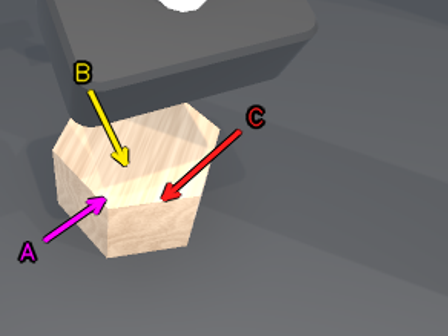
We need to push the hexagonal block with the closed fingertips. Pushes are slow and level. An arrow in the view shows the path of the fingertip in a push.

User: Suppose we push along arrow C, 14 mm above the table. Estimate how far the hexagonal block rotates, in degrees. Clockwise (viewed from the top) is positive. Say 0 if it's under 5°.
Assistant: 31
